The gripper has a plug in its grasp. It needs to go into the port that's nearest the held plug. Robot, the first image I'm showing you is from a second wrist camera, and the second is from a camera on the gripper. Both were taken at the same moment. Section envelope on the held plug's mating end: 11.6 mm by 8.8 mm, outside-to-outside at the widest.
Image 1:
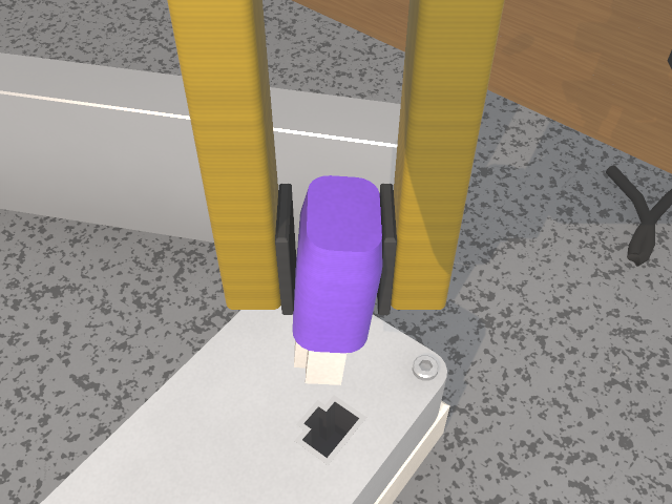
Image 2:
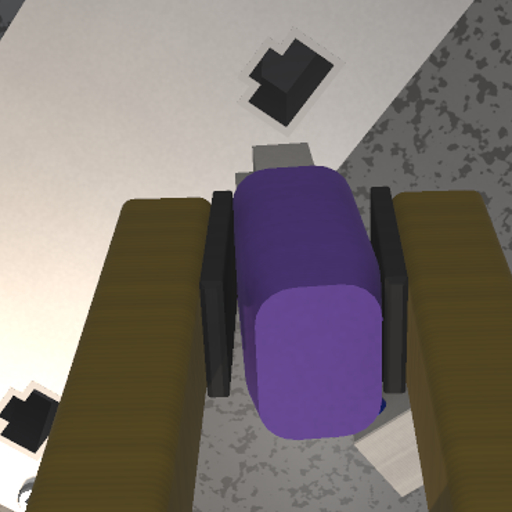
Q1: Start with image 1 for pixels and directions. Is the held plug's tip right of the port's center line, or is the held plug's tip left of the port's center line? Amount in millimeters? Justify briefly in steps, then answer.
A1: Tip at (323,358), port at (331,429)
Gap along the axis ≈ 32.8 mm
Pushed straight in, it lands at (325,436)
Its miss has a component of 5.9 px left
Scale that way ≈ 4.47 px/mm
Offset = 5.9 / 4.47 = 1.3 mm
So: left, 1.3 mm
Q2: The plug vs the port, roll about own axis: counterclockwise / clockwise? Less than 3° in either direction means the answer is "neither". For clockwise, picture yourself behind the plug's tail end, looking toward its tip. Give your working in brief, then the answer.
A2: Across its tip, its midline runs from (300,357) to (346,359)
Matched to the port, that would run from (305,345) to (341,371)
So it's rolled about 37° counterclockwise
So: counterclockwise
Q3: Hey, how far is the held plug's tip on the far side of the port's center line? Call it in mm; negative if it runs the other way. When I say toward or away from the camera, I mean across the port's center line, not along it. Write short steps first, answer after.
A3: Image 1: tip at (323,358), port at (331,429)
Image 2: tip at (281,188), port at (290,83)
Let g be the gap along the axis, d the offset away from image 1's camera, and s the offset to the right in image 1
s ≈ -1.3 mm
In image 1 it looks 13.0 mm out along the axis: 0.45 g + 0.89 d + 0.01 s = 13.0
In image 2 it looks 12.6 mm out along the axis: 0.33 g - 0.94 d - 0.04 s = 12.6
Solving: g = 32.6 mm, d = -1.9 mm
So: -1.9
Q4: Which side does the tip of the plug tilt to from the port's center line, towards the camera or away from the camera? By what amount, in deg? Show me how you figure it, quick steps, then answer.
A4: Tip at (323,358)
30 mm back along its center line: (338,253)
If it were straight, that would be at (320,256)
The difference has a component of 3.5 px away from the camera
At about 4.85 px/mm, that's 3.5 / 4.85 = 0.7 mm
Its tail end leans asin(0.7 / 30) = 1° that way, so its tip points towards the camera
So: towards, 1°
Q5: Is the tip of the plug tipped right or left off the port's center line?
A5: left
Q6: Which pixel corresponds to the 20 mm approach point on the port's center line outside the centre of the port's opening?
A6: (330,384)
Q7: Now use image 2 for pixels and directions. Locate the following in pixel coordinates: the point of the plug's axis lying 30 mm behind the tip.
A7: (308,311)
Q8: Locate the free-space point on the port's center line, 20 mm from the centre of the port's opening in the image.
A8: (291,134)
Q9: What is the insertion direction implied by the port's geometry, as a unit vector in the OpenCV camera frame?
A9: [0.01, -0.44, 0.90]
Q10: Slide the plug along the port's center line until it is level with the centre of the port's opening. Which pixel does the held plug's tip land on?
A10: (282,95)
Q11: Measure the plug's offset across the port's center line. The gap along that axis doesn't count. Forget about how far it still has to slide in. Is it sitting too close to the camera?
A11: No
